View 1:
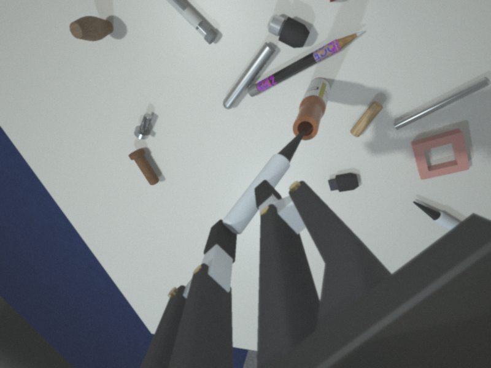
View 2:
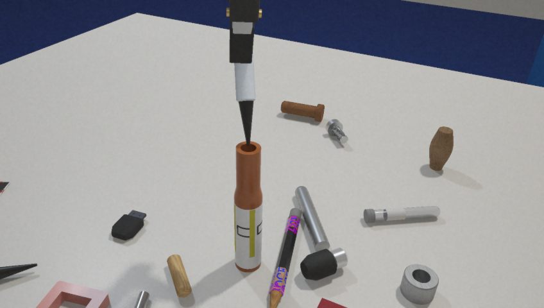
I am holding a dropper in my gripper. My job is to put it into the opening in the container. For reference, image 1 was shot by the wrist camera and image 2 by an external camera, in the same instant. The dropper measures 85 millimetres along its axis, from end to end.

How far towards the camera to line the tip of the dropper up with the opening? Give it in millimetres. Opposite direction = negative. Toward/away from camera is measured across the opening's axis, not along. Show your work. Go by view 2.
View 2: tip at (248,145), opening at (248,147)
View 1: tip at (305,129), opening at (305,128)
Let g be the gap along the axis, d the offset away from view 2's camera, and s the offset to the right in view 2
s ≈ 0.0 mm
In view 2 it looks 1.3 mm out along the axis: 0.85 g + 0.53 d = 1.3
In view 1 it looks 0.1 mm across the axis (right is positive): -0.56 d - 0.83 s = 0.1
Solving: g = 1.6 mm, d = -0.2 mm
=> -0.2

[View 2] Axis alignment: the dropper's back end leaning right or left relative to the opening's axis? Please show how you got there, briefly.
Tip at (248,145)
50 mm back along its center line: (244,71)
If it were straight, that would be at (248,76)
The difference has a component of 4.3 px left
At about 1.56 px/mm, that's 4.3 / 1.56 = 2.8 mm
Its back end leans asin(2.8 / 50) = 3° that way, so its tip points right
=> Left

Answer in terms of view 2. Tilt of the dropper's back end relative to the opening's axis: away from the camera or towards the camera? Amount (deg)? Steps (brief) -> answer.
If it were straight, the dropper would be seen about 58° from end-on
It's seen about 90° from end-on
Its back end leans 90 - 58 = 32° away from the camera, so its tip points towards the camera
=> Away, 32 deg
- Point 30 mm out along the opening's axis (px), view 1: (298,147)
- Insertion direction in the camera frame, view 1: [0.30, -0.53, 0.79]
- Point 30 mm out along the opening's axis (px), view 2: (248,108)
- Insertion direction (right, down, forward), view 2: [-0.03, 0.84, 0.54]
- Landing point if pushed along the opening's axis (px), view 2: (248,147)
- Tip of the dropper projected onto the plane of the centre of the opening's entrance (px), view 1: (305,128)
